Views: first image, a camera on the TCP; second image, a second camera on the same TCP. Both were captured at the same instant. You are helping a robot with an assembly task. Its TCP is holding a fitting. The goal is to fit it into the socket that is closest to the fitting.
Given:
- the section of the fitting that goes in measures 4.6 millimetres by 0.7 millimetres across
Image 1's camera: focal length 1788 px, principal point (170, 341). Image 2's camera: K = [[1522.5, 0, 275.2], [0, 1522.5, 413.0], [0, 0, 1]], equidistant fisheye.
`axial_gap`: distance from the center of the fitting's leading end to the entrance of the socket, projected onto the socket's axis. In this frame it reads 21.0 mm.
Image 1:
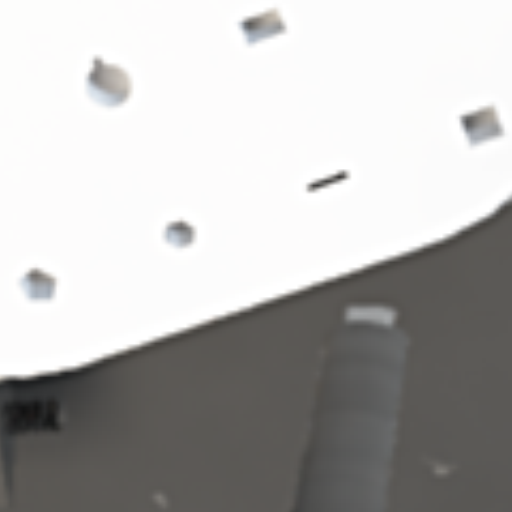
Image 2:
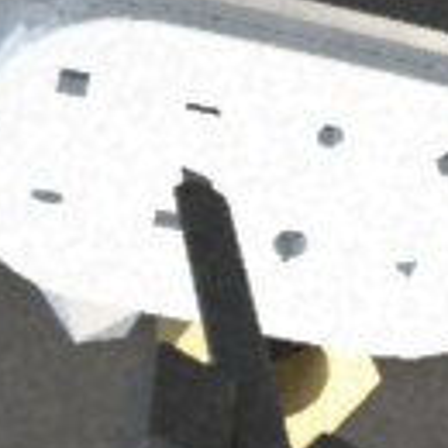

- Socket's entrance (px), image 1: (327, 181)
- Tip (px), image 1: (370, 310)
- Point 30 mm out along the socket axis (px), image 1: (339, 325)
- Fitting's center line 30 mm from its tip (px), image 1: (338, 506)
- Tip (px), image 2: (195, 173)
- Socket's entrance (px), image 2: (203, 109)
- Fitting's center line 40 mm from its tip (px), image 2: (254, 422)
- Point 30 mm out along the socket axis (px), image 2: (201, 255)
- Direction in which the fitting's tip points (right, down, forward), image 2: [-0.18, -0.73, 0.66]
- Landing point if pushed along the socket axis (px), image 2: (197, 76)
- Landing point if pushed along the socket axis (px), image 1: (359, 212)
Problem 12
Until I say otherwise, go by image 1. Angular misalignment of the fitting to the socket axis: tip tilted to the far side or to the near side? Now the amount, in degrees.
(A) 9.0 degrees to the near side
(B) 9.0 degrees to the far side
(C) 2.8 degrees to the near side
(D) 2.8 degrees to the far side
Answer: C
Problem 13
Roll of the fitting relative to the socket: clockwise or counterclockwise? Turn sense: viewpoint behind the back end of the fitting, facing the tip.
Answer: Clockwise
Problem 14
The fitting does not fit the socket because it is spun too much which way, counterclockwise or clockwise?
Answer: clockwise
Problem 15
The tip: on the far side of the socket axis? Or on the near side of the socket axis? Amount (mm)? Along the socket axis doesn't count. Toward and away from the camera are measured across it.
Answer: Far side, 4.1 mm
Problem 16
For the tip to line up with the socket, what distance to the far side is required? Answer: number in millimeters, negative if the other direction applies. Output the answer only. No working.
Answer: -4.1
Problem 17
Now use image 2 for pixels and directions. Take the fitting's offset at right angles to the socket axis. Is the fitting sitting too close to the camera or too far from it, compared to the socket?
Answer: Too close
